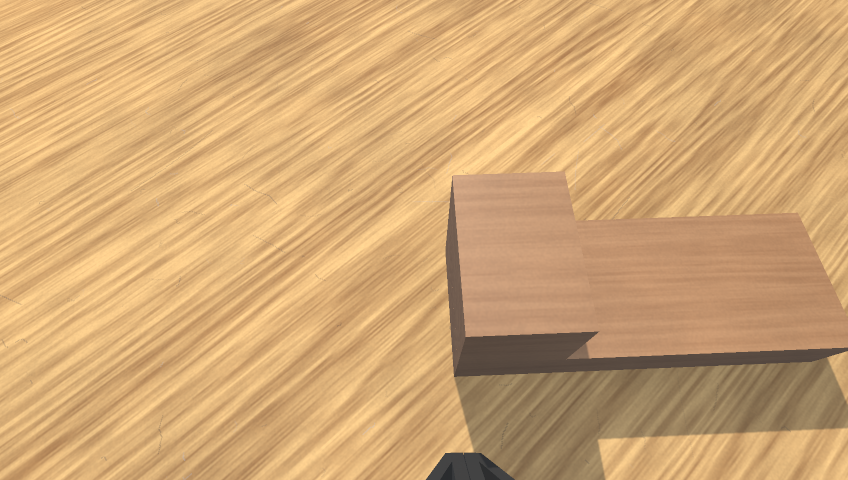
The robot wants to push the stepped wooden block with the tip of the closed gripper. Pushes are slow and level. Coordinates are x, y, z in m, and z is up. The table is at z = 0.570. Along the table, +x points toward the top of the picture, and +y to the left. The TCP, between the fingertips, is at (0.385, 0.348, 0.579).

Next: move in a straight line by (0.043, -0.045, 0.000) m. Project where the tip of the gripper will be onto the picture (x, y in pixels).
(608, 306)

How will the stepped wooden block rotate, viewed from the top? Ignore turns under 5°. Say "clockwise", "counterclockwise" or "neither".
neither
